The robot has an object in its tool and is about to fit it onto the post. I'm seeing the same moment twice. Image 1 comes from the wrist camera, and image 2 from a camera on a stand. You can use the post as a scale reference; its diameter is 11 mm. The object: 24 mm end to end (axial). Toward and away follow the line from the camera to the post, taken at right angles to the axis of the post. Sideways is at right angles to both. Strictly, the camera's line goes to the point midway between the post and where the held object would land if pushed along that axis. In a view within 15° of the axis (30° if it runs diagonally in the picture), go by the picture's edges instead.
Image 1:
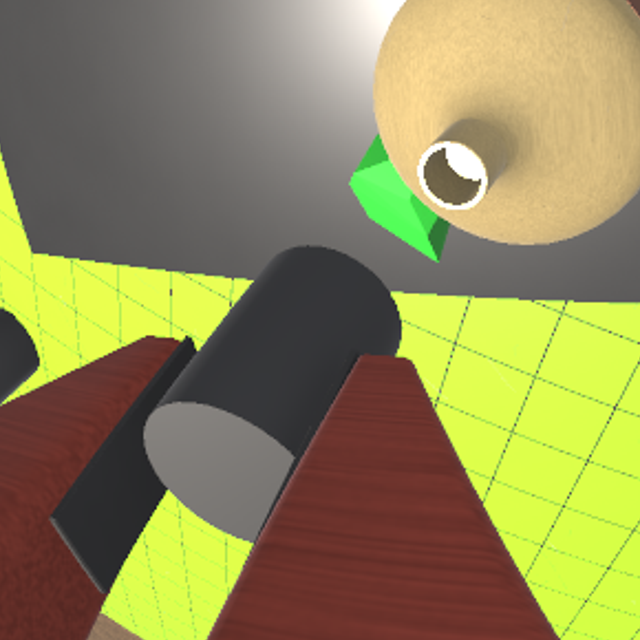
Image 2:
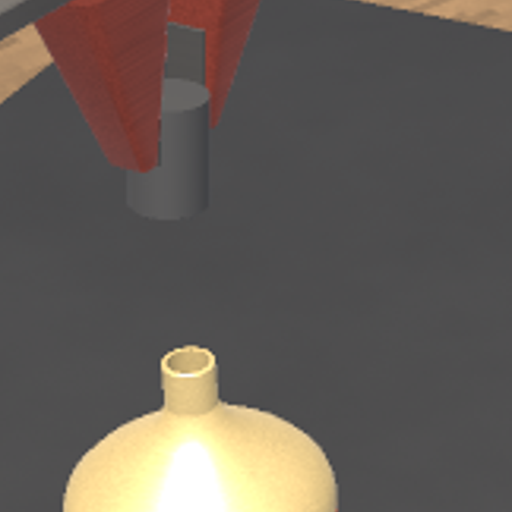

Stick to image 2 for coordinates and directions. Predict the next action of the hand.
Tilt the object's rear end 4° left and 4° toward the camera, pivoting on its leading end. Move the object 1 mm right. Then push it straight on.
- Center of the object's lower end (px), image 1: (328,313)
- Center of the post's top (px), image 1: (451,176)
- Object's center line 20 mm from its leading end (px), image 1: (250,446)
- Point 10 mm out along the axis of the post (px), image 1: (427,205)
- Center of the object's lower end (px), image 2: (169,203)
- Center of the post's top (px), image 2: (188,361)
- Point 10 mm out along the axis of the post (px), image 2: (184,321)
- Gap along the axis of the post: 38 mm
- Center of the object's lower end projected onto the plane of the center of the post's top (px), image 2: (183,360)
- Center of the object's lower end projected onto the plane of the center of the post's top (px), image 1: (449,170)
